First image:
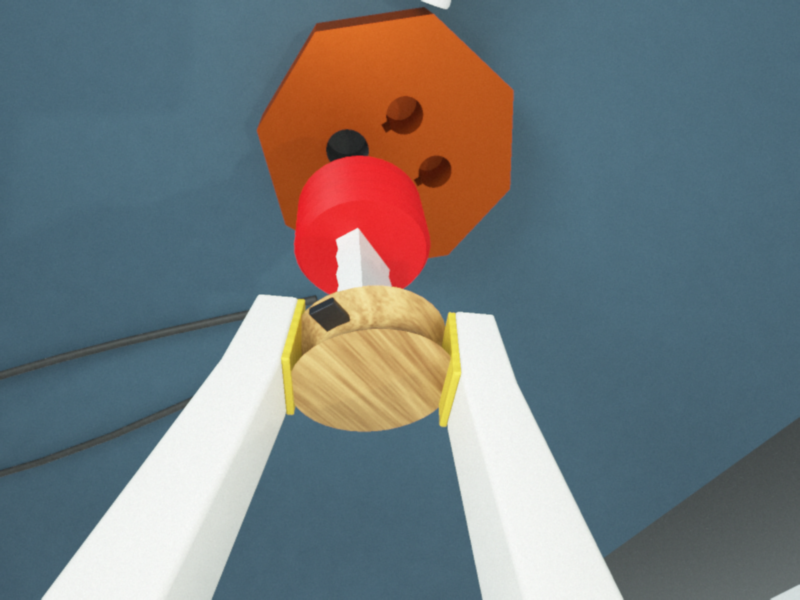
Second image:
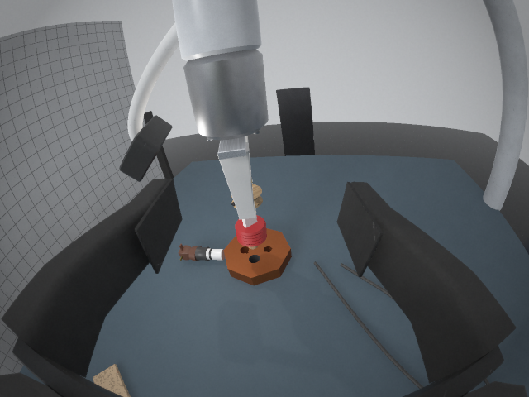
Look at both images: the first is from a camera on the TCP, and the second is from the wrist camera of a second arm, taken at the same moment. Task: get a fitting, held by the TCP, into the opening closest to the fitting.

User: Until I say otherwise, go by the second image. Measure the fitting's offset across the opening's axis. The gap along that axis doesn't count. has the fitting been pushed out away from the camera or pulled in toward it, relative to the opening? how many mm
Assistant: pushed out away from the camera, 2.4 mm
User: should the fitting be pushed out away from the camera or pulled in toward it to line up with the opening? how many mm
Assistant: pulled in toward the camera, 2.4 mm
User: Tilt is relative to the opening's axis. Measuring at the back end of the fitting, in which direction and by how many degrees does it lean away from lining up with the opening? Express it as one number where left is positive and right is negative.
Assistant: -5°
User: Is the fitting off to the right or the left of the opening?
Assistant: It's off to the right.
